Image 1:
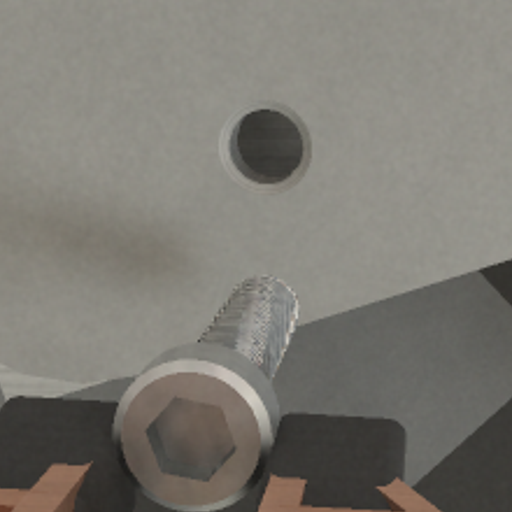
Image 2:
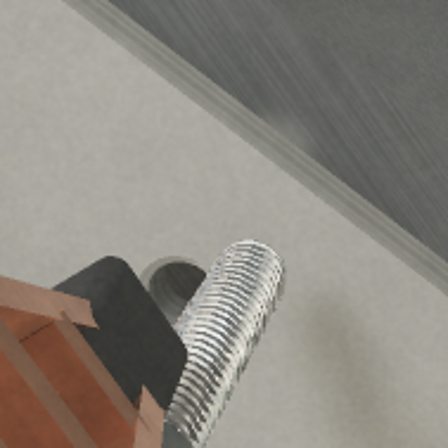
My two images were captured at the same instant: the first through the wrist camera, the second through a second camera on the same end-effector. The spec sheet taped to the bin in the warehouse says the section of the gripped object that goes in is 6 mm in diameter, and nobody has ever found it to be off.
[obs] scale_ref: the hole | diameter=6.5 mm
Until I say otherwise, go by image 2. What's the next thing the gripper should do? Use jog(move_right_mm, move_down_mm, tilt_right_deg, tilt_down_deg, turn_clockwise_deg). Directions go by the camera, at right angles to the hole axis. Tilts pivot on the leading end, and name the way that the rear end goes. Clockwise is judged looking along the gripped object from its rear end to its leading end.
jog(-9.5, 7.4, 0, 0, 0)
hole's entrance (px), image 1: [265, 148]
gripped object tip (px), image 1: [264, 309]
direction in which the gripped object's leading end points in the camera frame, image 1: [-0.02, -0.28, 0.96]
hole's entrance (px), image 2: [180, 299]
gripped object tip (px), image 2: [252, 272]
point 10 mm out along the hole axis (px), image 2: [150, 344]
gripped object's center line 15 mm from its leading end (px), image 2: [208, 348]
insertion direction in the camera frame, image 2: [0.10, -0.46, 0.88]
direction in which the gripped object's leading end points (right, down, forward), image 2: [0.10, -0.46, 0.88]
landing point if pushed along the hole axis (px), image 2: [280, 223]
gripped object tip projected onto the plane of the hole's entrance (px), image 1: [278, 284]
